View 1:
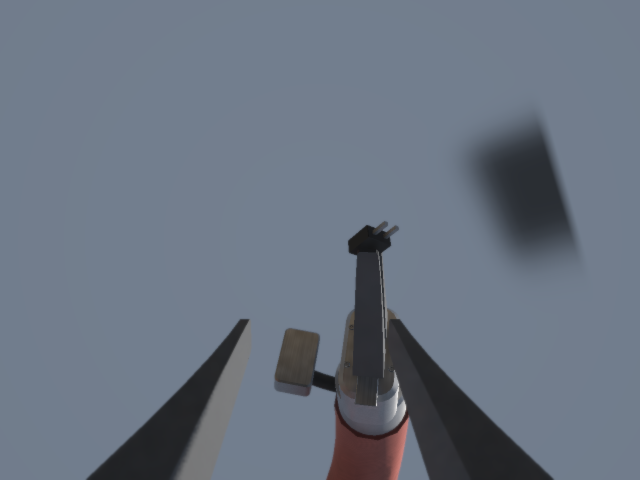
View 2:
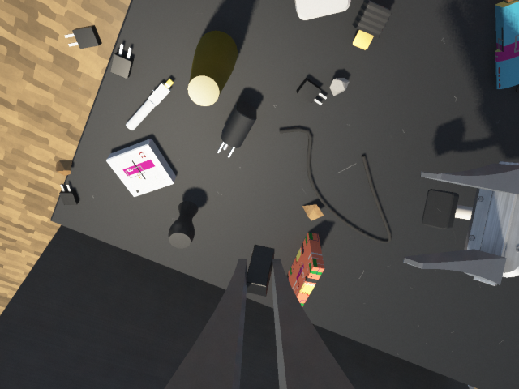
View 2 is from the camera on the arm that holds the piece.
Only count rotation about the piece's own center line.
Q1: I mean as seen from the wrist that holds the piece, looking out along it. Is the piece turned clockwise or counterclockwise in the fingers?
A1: clockwise

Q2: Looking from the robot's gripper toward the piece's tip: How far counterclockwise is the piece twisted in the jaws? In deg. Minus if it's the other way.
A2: -13

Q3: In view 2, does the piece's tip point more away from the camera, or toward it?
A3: away

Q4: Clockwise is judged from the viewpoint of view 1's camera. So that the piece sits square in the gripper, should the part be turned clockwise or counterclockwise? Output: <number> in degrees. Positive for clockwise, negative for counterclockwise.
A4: 13

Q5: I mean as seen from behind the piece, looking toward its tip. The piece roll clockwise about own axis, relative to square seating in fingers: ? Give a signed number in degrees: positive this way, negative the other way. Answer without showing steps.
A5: 13
